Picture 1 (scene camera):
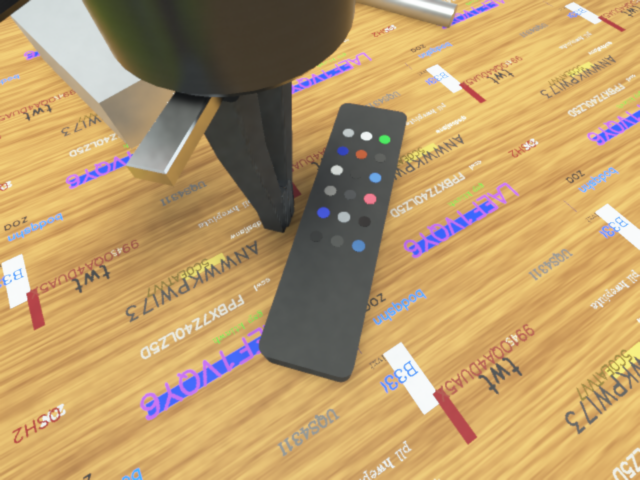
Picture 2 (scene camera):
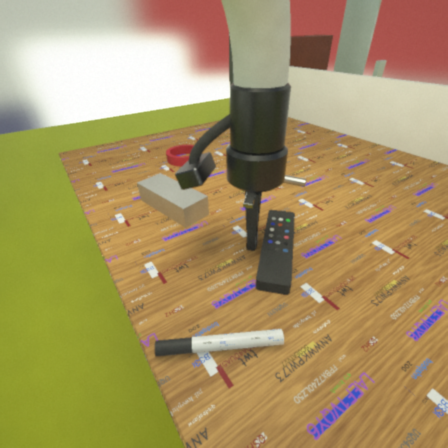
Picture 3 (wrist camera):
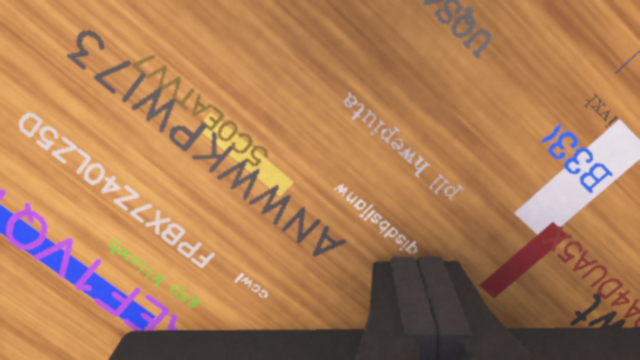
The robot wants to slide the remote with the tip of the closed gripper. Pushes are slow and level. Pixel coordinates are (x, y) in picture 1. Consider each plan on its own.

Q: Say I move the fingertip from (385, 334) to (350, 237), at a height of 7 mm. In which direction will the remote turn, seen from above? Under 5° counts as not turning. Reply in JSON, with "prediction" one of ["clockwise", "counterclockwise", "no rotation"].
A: {"prediction": "clockwise"}

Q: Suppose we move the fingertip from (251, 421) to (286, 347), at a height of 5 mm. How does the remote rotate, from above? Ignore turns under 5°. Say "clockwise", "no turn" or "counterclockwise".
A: no turn

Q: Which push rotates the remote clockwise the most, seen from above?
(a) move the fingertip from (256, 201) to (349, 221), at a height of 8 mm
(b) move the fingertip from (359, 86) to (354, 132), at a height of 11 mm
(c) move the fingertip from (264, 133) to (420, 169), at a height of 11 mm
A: (c)

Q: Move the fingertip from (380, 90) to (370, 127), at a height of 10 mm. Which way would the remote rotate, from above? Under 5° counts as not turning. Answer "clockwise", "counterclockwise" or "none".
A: none

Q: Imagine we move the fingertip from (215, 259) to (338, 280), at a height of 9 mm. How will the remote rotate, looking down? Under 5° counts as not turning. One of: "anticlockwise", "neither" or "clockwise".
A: anticlockwise

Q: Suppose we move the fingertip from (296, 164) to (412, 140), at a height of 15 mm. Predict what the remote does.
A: It slides, and turns clockwise by about 30° (seen from above).

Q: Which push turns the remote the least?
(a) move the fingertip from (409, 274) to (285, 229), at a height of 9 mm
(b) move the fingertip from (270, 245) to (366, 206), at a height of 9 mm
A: (b)

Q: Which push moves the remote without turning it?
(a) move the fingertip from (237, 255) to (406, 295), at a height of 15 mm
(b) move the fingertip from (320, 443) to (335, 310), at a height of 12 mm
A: (b)

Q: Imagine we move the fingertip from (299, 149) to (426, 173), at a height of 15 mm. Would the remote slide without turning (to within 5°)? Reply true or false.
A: false
